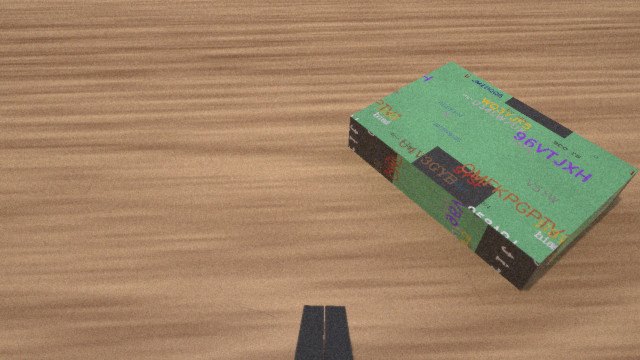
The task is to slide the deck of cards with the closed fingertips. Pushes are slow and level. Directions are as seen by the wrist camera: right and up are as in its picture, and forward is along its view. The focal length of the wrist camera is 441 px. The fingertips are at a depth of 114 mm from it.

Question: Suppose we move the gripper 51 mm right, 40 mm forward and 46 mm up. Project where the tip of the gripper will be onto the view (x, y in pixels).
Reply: [467, 171]

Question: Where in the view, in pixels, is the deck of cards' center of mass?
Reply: [480, 157]

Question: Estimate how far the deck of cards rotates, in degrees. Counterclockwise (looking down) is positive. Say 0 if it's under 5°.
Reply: 0

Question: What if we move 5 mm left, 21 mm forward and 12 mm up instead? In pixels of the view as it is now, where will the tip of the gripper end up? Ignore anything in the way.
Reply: [308, 280]
